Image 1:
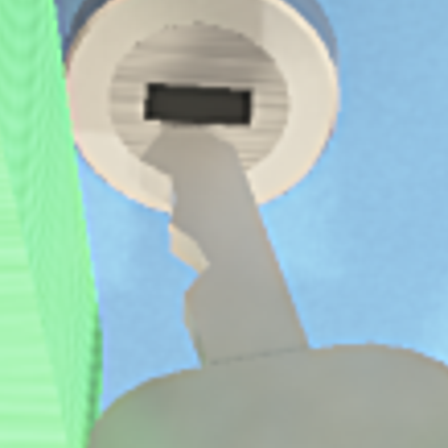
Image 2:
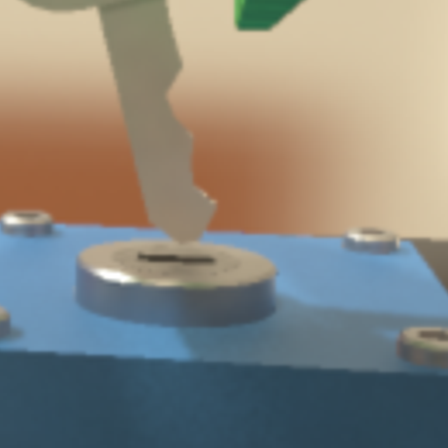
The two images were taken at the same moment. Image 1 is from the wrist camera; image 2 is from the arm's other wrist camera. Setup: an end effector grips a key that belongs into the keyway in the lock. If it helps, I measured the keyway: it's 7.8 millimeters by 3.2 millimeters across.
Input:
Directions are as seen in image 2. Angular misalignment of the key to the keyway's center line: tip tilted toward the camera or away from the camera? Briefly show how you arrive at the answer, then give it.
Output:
If it were straight, the key would be seen about 78° from end-on
It's seen about 80° from end-on
Its rear end leans 80 - 78 = 2° away from the camera, so its tip points toward the camera
So: toward

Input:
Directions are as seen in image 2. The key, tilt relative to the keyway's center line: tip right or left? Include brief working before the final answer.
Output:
Tip at (189, 240)
20 mm back along its center line: (144, 51)
If it were straight, that would be at (198, 46)
The difference has a component of 54.1 px left
At about 9.92 px/mm, that's 54.1 / 9.92 = 5.5 mm
Its rear end leans asin(5.5 / 20) = 16° that way, so its tip points right
So: right

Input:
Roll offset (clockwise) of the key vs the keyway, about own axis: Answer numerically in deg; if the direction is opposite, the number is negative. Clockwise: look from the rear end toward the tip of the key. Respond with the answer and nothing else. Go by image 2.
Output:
-3

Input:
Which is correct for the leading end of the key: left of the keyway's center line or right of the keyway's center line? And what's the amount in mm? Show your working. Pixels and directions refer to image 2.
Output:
Tip at (189, 240), keyway at (175, 259)
Gap along the axis ≈ 1.6 mm
Pushed straight in, it lands at (189, 255)
Its miss has a component of 13.3 px right
Scale that way ≈ 9.85 px/mm
Offset = 13.3 / 9.85 = 1.4 mm
So: right, 1.4 mm

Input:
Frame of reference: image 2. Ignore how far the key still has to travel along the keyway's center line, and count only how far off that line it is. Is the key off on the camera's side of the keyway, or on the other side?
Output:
the other side

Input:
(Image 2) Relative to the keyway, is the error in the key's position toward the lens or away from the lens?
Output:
Away from the lens
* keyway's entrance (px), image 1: (198, 104)
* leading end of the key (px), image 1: (177, 141)
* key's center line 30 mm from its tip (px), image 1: (275, 422)
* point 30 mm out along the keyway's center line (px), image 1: (173, 375)
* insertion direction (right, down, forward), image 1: [0.07, -0.75, 0.66]
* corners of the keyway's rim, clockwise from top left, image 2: (137, 254), (214, 258), (215, 264), (136, 260)
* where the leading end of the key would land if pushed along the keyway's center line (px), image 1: (178, 128)
